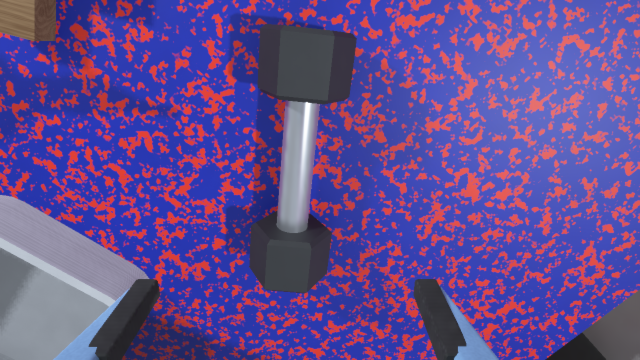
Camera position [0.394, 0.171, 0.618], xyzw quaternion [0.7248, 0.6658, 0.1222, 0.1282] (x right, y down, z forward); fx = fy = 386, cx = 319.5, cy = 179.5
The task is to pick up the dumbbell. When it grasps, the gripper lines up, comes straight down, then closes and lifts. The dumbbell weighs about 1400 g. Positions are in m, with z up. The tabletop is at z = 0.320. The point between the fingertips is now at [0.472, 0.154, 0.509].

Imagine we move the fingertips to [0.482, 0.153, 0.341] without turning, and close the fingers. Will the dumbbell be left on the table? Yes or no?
No

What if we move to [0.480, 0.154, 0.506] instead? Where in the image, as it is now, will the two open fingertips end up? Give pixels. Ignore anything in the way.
[168, 301] and [411, 300]

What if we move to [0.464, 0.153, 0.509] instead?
[152, 267] and [412, 267]
